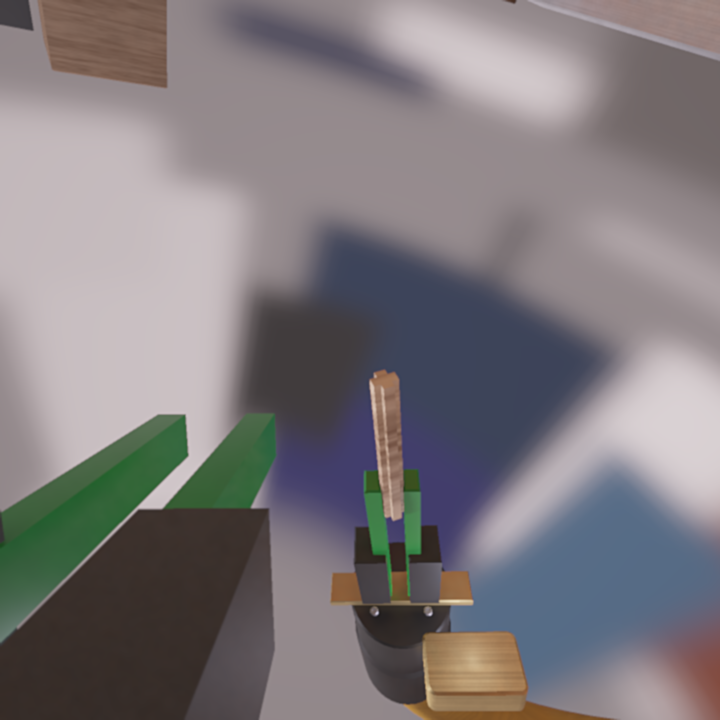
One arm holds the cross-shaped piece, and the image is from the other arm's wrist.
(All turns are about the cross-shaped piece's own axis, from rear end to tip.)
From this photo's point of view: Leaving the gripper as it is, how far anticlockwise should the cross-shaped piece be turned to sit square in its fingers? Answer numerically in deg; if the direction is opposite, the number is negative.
-20
